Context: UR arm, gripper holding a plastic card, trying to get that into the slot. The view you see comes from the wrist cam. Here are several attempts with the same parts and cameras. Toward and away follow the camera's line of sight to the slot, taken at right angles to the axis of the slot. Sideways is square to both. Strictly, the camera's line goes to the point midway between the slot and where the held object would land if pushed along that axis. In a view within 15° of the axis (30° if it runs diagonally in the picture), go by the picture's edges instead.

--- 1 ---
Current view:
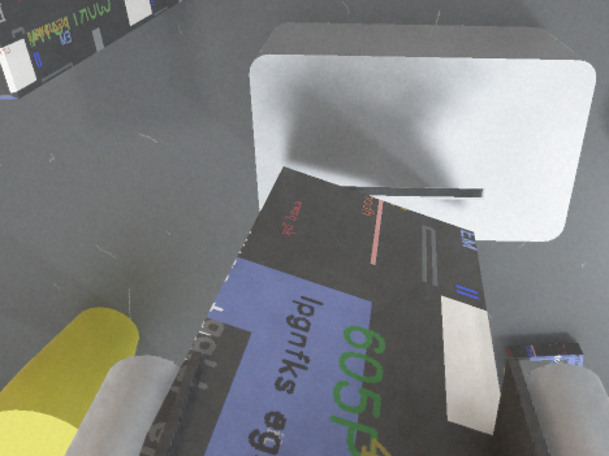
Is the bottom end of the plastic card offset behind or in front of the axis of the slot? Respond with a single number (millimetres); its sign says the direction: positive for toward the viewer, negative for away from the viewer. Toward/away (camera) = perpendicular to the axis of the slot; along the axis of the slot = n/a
0.0
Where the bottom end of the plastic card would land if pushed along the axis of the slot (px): [378, 192]

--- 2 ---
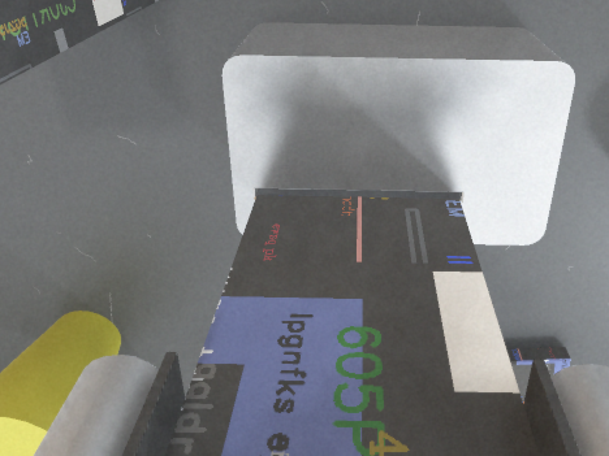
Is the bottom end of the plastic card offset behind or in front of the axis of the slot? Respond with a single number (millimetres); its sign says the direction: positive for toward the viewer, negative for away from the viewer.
0.0
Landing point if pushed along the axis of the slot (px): [358, 195]

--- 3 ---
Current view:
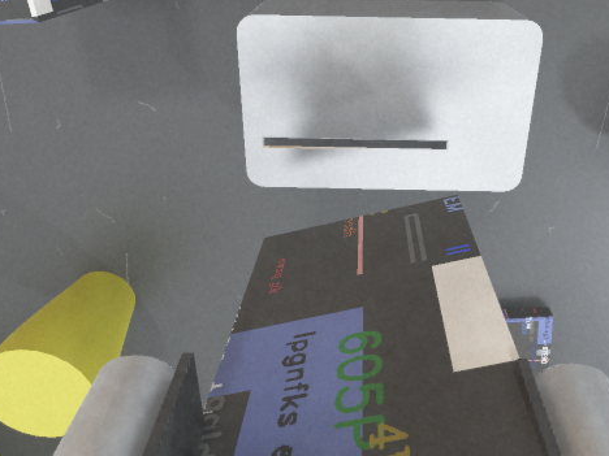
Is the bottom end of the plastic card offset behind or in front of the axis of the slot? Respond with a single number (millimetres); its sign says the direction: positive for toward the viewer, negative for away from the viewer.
-11.4
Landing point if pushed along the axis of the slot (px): [360, 177]

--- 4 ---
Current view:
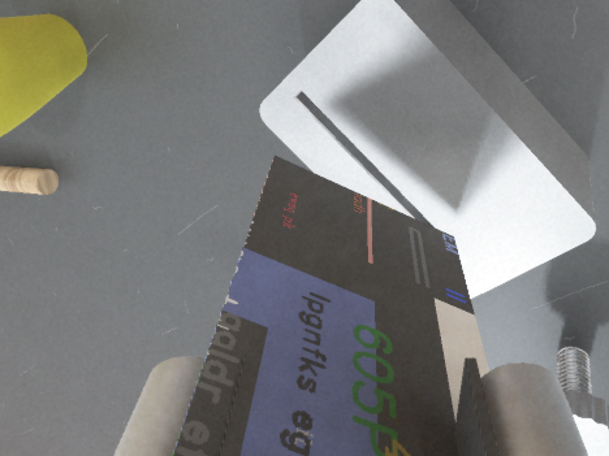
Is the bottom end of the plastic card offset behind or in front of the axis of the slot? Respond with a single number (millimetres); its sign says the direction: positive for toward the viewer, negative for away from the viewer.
-1.6
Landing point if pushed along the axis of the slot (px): [378, 177]

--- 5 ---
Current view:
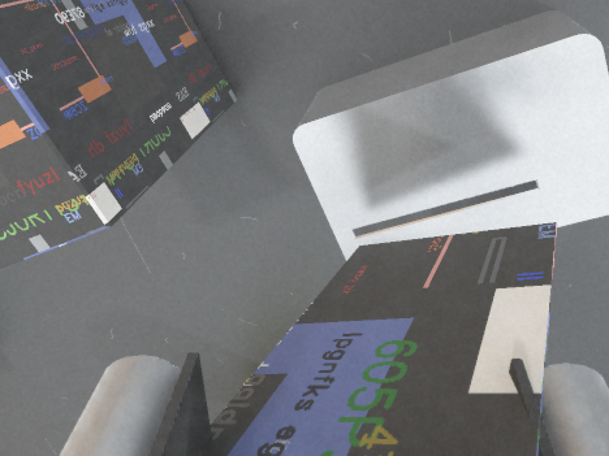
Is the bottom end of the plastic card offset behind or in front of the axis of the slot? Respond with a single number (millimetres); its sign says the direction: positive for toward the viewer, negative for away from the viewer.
1.3
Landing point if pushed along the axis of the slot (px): [448, 206]

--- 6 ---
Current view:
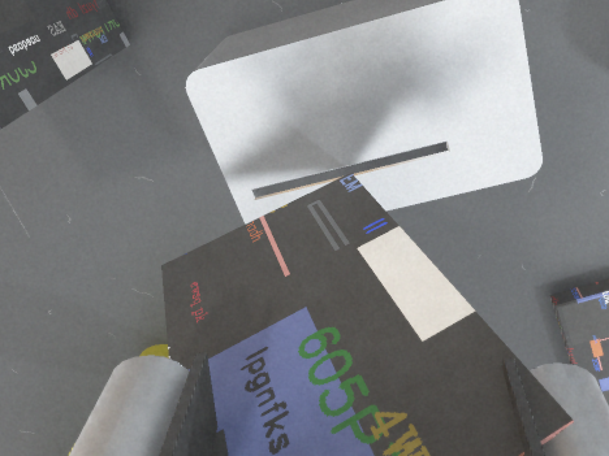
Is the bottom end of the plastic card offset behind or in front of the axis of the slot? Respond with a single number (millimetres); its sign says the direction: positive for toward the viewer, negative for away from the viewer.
-12.2
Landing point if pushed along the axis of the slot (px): [267, 195]

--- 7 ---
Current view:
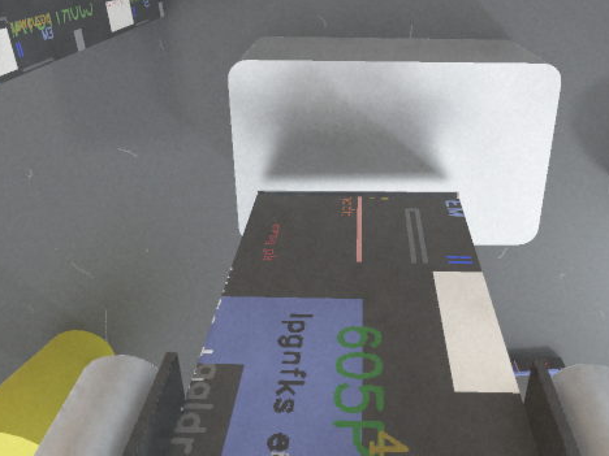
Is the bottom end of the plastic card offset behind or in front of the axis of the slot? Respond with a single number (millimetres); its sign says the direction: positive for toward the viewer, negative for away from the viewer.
2.5
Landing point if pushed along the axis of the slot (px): [357, 188]

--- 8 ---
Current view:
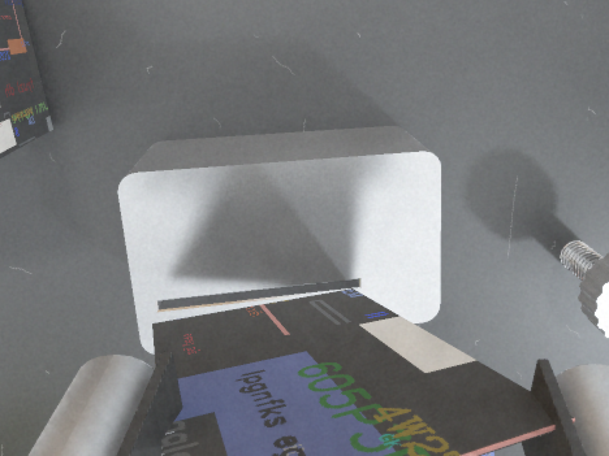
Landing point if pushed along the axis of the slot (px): [259, 294]
